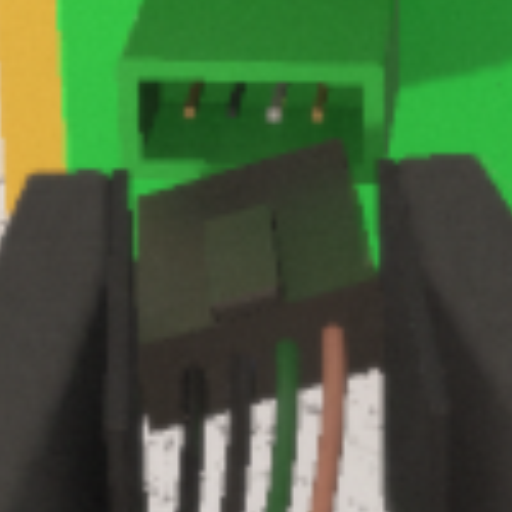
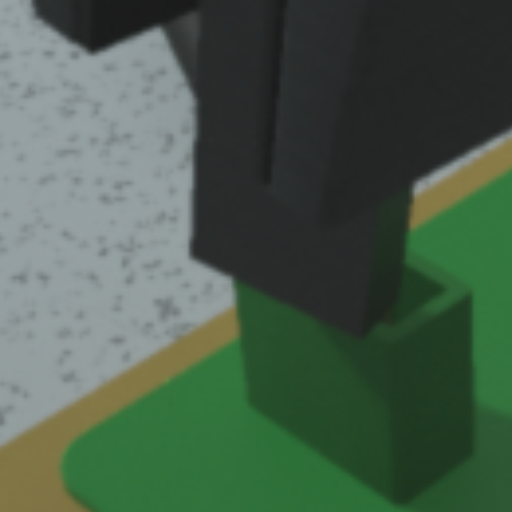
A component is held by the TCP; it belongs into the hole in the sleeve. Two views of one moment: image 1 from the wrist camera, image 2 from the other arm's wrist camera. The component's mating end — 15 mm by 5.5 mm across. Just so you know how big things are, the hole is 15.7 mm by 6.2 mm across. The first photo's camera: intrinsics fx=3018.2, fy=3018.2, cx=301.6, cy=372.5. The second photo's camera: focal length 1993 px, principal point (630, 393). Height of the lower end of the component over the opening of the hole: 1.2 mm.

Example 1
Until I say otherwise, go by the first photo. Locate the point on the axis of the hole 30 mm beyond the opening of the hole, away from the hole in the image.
(197, 317)
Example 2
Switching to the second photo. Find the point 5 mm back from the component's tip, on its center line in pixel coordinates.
(298, 232)
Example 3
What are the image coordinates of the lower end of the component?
(294, 282)
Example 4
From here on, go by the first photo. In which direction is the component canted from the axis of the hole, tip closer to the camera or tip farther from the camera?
Farther
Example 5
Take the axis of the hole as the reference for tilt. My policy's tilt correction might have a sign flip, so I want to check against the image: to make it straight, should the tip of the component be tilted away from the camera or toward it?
The tip should be tilted toward the camera.
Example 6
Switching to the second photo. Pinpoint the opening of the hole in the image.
(348, 263)
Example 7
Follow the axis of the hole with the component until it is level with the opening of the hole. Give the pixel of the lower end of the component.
(295, 295)
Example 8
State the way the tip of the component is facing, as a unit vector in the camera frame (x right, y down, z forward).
[-0.18, 0.70, 0.69]
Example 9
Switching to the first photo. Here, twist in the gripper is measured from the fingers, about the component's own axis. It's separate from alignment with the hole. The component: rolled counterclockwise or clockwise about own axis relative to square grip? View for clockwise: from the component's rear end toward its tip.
Counterclockwise
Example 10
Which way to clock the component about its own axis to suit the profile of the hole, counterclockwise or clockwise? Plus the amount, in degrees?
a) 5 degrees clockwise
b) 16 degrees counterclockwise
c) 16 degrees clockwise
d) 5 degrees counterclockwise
c
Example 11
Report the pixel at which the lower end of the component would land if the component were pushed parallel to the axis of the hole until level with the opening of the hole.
(250, 193)
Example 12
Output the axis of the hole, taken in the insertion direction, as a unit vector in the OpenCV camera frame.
[0.09, -0.47, 0.88]
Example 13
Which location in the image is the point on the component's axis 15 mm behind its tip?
(256, 283)
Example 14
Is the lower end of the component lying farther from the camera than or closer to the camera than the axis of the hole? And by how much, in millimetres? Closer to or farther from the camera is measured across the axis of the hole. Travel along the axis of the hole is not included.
5.2 mm farther
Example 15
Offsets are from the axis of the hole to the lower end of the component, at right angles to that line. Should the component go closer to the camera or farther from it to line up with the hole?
Closer
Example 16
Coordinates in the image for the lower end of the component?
(248, 200)
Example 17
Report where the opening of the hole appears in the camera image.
(250, 122)
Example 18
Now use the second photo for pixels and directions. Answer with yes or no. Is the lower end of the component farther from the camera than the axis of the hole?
No
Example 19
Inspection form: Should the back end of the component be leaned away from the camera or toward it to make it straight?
The back end should be leaned 4° away from the camera.
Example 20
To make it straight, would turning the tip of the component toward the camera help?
Yes
